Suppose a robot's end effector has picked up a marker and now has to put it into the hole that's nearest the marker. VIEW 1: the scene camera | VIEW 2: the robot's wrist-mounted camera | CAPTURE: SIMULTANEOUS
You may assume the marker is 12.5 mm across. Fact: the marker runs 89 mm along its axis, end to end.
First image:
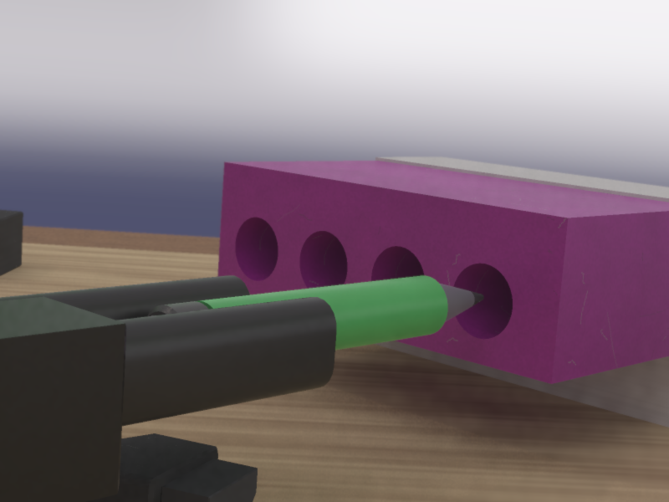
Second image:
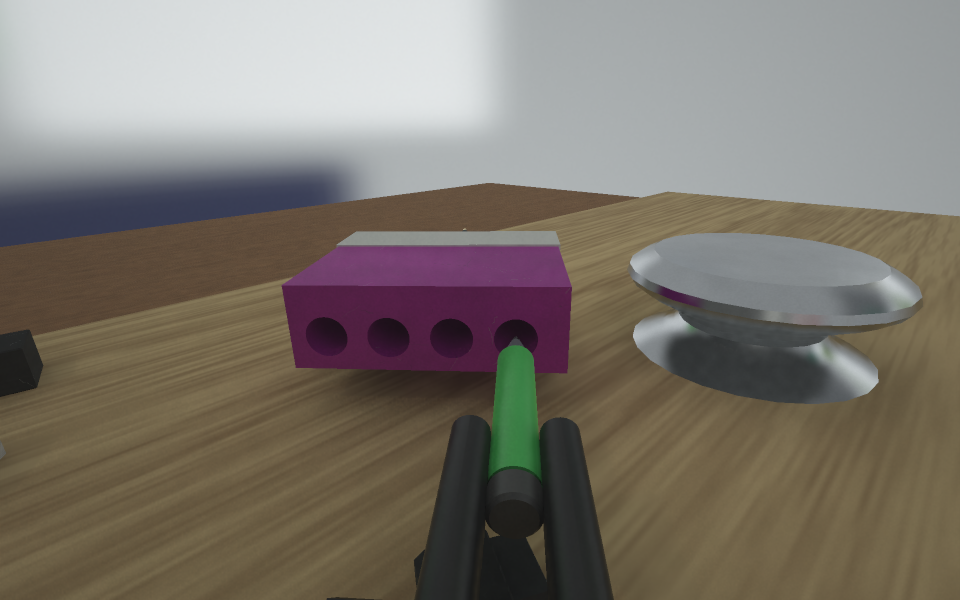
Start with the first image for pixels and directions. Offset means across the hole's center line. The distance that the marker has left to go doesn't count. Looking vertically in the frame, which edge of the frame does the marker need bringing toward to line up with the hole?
The bottom edge
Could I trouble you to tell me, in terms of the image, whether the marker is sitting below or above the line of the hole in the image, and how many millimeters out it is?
Above, 0.9 mm
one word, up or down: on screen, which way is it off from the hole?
up
